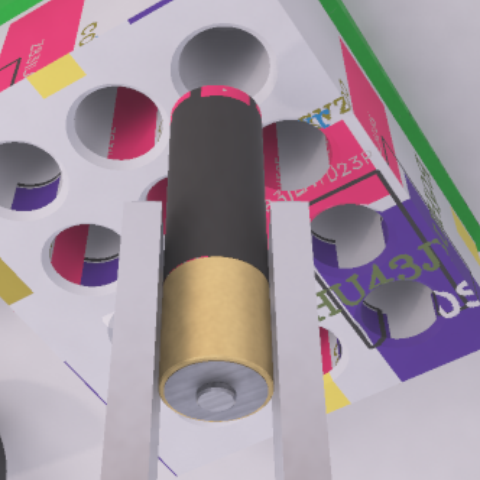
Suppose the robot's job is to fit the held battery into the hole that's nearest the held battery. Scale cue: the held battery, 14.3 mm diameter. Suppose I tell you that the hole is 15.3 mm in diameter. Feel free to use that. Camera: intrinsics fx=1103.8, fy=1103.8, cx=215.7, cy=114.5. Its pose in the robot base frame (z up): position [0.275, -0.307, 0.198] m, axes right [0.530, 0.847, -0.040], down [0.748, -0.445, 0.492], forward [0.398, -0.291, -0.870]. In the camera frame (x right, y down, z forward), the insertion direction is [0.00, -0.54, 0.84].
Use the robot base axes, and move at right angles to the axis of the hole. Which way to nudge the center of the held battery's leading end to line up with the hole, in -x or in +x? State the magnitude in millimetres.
0 mm
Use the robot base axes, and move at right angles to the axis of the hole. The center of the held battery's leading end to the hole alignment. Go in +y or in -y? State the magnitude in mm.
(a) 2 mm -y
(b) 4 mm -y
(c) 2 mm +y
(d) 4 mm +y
c
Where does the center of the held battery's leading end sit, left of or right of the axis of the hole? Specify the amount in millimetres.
1 mm left
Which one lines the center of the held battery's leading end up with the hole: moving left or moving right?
right
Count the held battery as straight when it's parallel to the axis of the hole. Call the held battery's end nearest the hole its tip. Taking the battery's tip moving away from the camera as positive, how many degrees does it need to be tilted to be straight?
9°
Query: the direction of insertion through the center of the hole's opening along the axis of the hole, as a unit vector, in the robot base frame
[-0.07, 0.00, -1.00]
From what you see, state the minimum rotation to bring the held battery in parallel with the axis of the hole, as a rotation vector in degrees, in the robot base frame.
[-5, -8, 0]
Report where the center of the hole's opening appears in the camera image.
(224, 70)
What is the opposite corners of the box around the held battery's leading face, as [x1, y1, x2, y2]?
[170, 83, 261, 150]
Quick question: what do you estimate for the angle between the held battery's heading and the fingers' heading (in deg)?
0
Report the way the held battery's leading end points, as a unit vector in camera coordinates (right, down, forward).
[0.00, -0.67, 0.74]
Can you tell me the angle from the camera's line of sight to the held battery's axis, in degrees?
42
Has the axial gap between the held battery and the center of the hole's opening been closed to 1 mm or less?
no
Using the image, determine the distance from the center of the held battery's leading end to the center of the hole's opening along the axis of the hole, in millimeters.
12
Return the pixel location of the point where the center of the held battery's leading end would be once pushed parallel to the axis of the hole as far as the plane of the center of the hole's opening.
(216, 77)
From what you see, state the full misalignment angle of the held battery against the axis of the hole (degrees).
9
